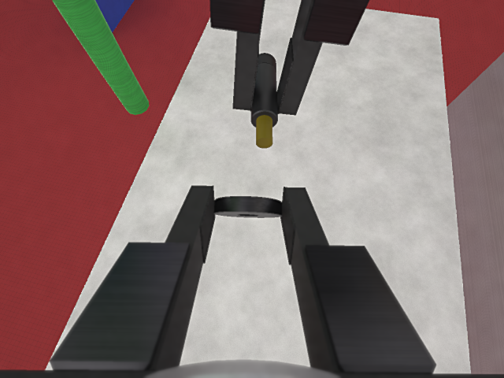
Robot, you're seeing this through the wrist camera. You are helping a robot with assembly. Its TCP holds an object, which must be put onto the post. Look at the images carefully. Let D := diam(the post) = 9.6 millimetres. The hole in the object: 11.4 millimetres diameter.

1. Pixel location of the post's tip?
(264, 143)
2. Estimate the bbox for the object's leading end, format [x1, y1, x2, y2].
[214, 195, 282, 205]
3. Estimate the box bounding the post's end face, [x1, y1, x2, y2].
[255, 137, 272, 148]
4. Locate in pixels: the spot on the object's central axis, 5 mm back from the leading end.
(248, 210)
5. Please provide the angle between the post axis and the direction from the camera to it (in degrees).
51°
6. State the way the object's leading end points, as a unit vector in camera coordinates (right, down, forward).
[0.03, -0.98, 0.19]
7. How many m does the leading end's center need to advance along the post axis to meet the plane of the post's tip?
0.032 m
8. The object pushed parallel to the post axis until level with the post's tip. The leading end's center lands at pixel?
(250, 153)
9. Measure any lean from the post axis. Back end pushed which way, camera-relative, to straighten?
Toward the camera.
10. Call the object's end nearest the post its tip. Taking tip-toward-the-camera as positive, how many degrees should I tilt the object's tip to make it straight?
-17 degrees
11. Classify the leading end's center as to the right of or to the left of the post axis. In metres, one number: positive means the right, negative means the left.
-0.008
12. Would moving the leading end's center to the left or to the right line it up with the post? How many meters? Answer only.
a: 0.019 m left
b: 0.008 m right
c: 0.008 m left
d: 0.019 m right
b
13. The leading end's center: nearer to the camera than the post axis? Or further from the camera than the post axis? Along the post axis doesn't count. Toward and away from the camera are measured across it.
Further
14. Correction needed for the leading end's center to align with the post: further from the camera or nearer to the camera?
Nearer
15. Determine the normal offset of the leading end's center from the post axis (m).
0.013 m
